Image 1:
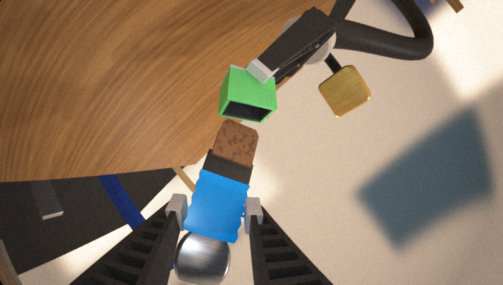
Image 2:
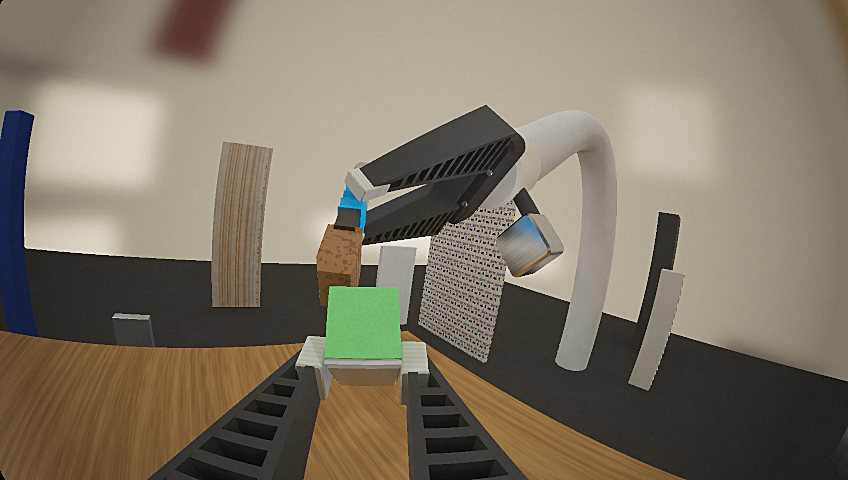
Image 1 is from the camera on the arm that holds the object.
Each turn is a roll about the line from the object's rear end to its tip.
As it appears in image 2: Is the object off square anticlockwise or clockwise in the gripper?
anticlockwise
